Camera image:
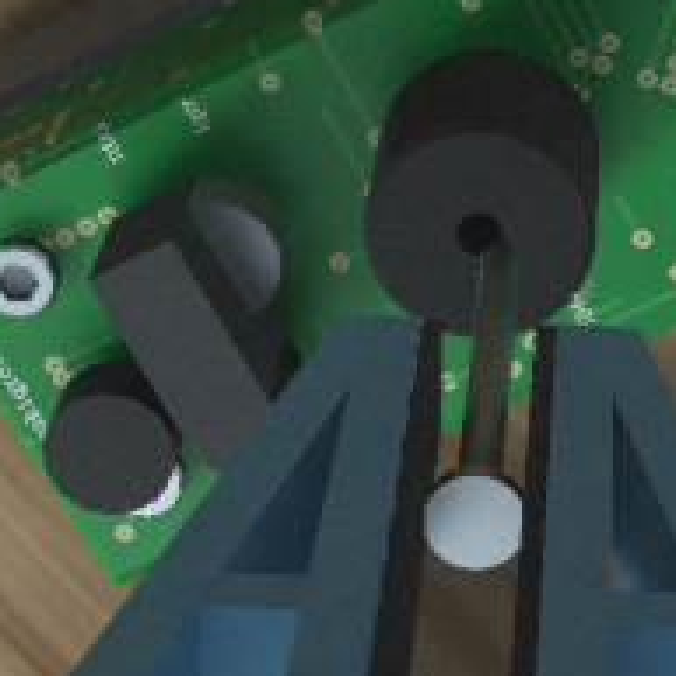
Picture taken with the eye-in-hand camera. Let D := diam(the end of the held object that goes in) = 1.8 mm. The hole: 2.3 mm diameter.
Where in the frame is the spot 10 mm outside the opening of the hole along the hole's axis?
(469,319)
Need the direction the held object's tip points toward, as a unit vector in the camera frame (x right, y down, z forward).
[0.03, -0.35, 0.94]
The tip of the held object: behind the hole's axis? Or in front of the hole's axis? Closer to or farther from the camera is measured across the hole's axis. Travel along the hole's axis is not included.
In front
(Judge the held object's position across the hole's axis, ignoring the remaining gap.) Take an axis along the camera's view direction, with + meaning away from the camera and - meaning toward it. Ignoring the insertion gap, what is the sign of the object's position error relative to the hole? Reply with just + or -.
-
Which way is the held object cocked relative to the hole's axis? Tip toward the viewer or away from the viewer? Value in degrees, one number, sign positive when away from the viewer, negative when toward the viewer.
+1
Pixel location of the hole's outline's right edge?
(502,237)
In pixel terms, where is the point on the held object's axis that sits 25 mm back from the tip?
(479,473)
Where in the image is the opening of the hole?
(479,234)
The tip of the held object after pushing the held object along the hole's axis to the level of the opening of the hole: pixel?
(505,217)
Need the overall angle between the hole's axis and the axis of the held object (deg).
1°
